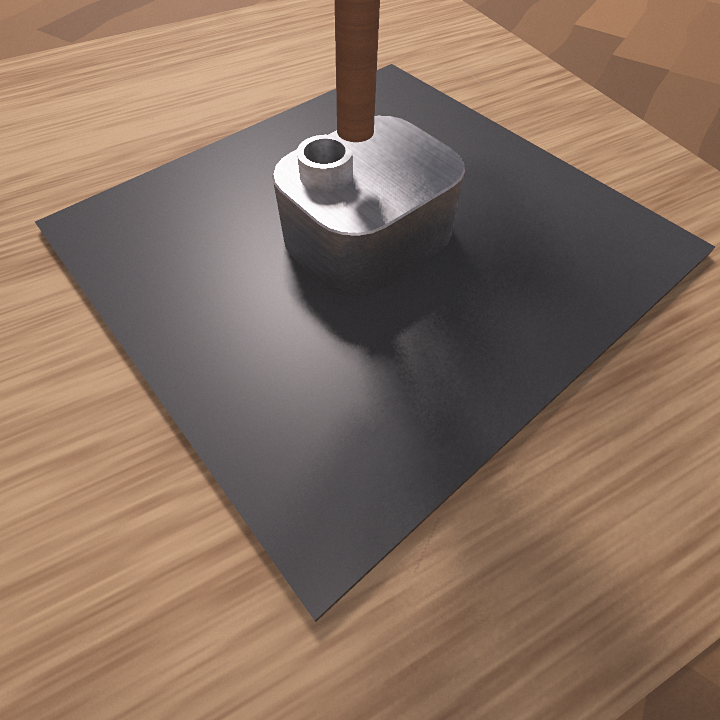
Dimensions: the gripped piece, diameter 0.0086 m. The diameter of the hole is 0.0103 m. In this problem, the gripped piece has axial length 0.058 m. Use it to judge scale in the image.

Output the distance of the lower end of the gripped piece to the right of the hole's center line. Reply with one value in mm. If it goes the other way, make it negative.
+7.5
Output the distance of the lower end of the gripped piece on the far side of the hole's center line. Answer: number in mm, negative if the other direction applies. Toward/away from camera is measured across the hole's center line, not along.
-1.4
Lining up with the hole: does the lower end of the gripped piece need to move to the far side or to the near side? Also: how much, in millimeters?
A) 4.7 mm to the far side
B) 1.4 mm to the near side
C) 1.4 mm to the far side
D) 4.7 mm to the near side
C
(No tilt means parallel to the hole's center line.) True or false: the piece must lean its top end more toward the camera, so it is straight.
True
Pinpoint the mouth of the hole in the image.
[324, 151]
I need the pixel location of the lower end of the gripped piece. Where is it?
[355, 132]
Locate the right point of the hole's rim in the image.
[345, 150]
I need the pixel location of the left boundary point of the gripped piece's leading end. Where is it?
[337, 132]
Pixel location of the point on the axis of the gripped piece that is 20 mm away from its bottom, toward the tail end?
[356, 34]
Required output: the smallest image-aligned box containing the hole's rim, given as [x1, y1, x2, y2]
[303, 138, 345, 163]
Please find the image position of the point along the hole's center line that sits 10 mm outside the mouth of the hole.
[321, 110]
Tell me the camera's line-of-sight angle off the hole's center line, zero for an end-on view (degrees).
57°
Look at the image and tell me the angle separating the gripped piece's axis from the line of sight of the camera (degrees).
60°
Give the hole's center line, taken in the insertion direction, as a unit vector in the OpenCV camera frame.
[0.00, 0.54, 0.84]
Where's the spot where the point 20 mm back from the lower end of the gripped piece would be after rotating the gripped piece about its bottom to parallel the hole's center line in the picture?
[354, 36]
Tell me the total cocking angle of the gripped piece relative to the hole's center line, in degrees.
2°
